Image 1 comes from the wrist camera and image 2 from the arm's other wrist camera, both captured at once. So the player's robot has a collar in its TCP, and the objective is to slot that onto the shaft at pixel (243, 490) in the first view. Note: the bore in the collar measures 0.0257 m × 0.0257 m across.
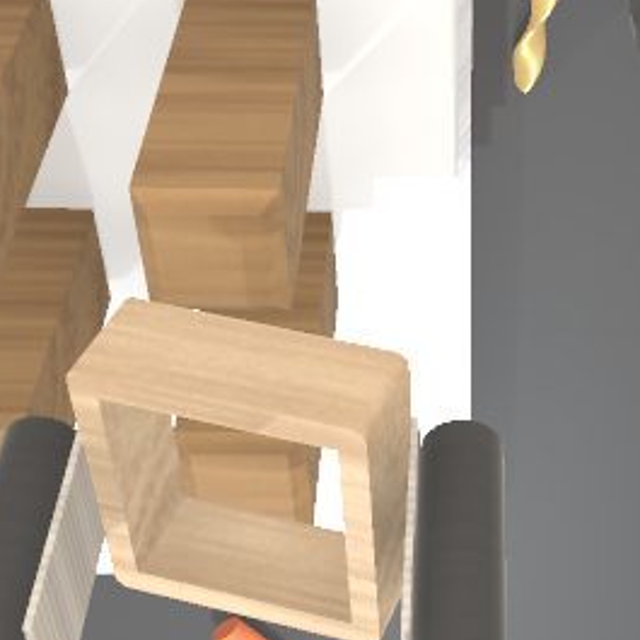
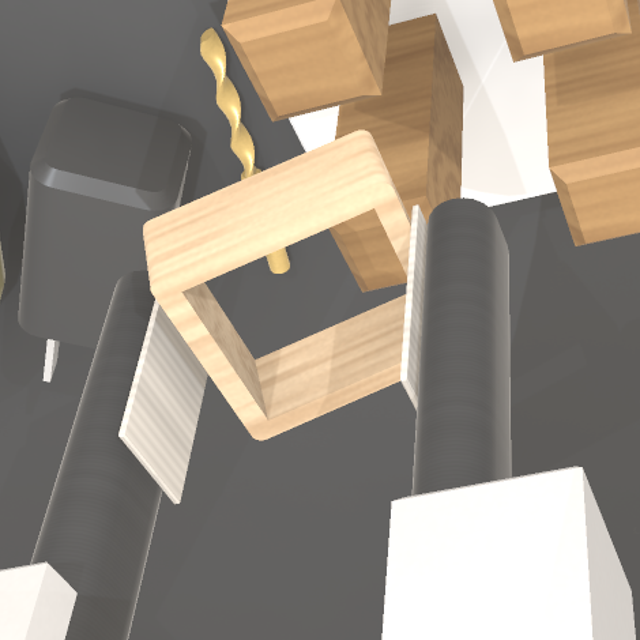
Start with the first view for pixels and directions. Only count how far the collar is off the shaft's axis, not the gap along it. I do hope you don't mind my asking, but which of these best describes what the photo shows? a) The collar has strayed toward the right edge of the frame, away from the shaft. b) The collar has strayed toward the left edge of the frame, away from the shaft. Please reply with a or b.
a
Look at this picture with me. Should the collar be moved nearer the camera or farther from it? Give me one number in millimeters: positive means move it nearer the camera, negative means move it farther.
-21.9 mm
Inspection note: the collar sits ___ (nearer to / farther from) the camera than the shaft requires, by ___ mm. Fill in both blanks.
Nearer to, 21.9 mm
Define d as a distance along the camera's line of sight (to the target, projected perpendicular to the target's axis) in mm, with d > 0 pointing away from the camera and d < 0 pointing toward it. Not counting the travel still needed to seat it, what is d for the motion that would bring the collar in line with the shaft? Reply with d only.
21.9
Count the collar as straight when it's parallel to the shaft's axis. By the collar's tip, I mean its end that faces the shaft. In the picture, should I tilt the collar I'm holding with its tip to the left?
Yes
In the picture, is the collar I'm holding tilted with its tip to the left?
No
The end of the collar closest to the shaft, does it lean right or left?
It leans right.
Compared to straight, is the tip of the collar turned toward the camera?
Yes
